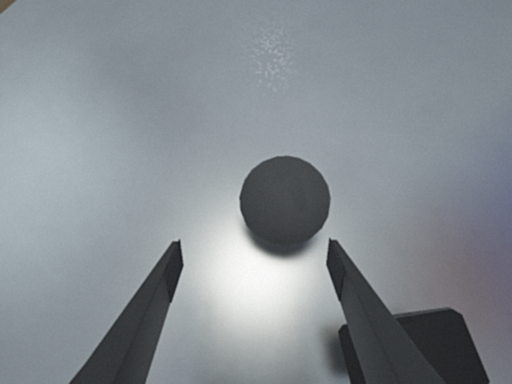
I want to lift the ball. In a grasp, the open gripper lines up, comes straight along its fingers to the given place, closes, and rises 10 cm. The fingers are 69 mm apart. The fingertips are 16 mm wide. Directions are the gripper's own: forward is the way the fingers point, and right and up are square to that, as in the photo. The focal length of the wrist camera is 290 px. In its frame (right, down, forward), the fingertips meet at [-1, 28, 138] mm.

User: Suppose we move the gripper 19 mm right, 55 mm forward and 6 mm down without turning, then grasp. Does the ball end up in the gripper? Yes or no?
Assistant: Yes

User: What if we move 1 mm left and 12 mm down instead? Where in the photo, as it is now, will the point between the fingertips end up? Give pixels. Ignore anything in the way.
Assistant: [253, 272]

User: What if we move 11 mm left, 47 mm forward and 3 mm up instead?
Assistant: [235, 201]

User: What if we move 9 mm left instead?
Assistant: [236, 251]

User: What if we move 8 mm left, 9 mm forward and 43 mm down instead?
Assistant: [241, 304]

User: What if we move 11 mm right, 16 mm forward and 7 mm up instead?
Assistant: [276, 221]

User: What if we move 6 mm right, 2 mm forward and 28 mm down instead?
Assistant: [266, 293]
